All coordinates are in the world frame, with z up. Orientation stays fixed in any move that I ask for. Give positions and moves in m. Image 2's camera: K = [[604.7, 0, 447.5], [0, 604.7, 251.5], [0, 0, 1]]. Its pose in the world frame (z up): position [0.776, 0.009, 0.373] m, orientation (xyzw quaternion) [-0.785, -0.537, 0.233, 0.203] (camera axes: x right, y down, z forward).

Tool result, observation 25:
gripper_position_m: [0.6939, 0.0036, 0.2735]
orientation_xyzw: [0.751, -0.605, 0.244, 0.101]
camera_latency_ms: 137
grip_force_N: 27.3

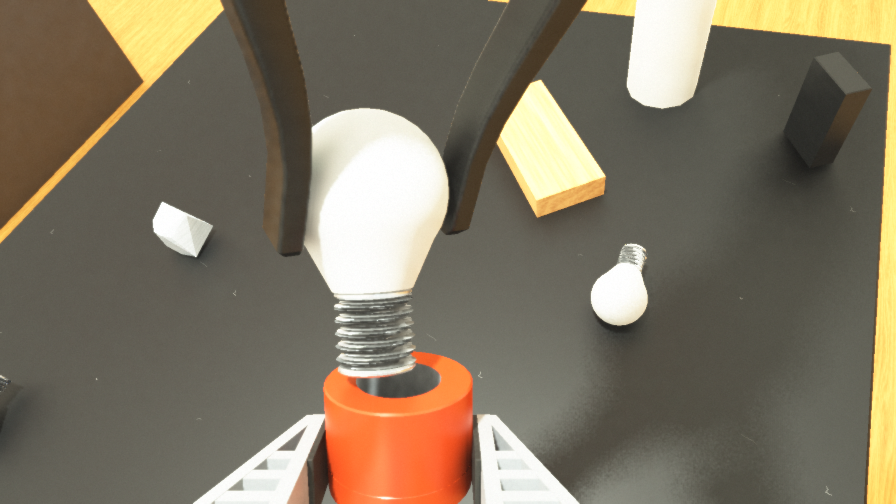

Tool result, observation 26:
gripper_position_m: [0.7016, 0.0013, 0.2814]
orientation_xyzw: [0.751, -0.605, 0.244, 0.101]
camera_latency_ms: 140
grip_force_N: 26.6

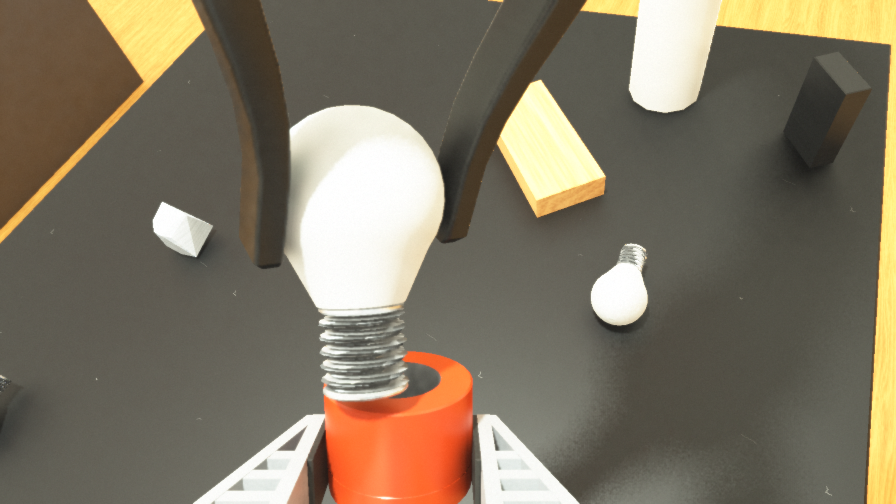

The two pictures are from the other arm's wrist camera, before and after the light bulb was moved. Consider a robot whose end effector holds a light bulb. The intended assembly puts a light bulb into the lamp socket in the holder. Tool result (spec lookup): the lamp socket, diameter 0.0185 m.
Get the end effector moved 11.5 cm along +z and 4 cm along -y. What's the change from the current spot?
[0.0000, -0.0400, 0.1150]
